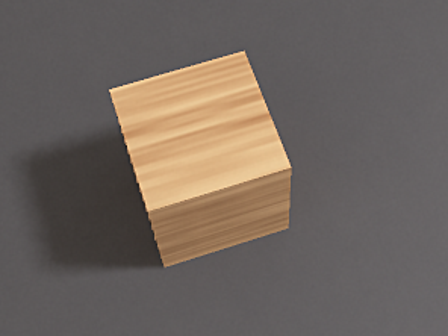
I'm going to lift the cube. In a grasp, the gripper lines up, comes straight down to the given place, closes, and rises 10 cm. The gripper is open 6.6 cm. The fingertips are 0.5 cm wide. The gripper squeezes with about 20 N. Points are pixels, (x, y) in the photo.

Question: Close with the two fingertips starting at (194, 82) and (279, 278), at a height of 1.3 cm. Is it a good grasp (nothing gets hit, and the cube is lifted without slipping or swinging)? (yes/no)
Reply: yes
